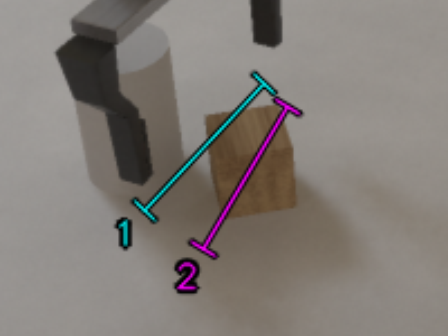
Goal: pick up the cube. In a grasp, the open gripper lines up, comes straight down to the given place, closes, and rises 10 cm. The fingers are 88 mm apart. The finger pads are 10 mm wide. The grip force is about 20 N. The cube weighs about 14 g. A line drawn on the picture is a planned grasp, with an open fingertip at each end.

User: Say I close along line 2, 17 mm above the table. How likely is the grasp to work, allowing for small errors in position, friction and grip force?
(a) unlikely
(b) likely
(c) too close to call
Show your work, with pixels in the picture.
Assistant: Open fingertips: (203, 248) and (287, 106)
Way in: clear.
The fingers overlap it by 11 mm from their tips.
Width at the pads: 34 mm
Once gripped, the pads press on it about 10° from head-on.
Weight: about 14 g
Center of mass: (250, 161), 4 mm horizontally from the middle of where it's gripped
The pads can hold that.
Answer: b
